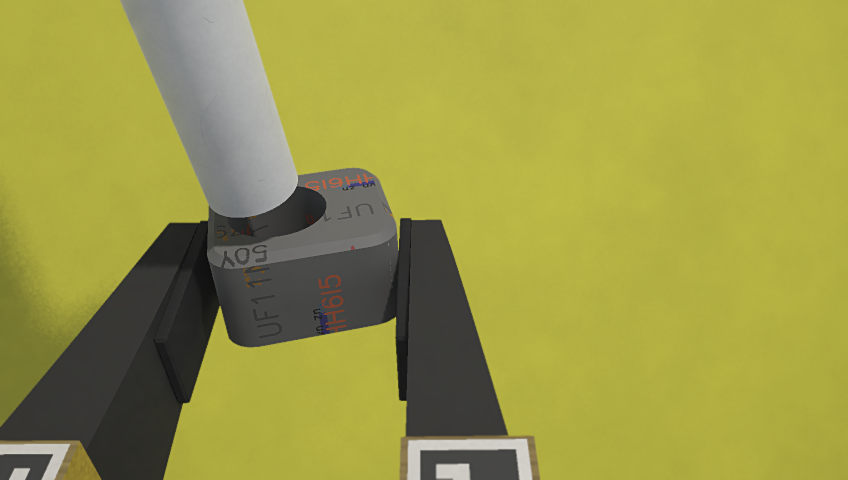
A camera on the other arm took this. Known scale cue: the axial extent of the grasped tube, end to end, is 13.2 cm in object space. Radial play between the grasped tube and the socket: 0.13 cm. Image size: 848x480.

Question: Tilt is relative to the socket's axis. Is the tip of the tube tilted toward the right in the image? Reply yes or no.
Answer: yes

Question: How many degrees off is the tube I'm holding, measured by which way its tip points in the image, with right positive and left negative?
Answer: 7°

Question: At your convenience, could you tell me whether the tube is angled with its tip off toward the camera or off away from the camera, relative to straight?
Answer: Away

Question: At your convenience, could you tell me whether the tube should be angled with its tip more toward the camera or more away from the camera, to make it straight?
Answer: Toward

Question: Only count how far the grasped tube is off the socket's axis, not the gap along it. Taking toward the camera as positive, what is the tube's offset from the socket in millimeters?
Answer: 4.0 mm

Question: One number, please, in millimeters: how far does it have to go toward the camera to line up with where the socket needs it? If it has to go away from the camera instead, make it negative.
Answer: -4.0 mm

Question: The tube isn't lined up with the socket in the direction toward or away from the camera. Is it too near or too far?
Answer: Too near

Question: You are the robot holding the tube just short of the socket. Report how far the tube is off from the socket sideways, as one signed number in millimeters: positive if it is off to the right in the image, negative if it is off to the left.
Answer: -3.5 mm

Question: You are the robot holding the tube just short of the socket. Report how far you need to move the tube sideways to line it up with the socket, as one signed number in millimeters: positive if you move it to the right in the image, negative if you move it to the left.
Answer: +3.5 mm

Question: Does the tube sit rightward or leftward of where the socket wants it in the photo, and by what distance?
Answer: Leftward, 3.5 mm
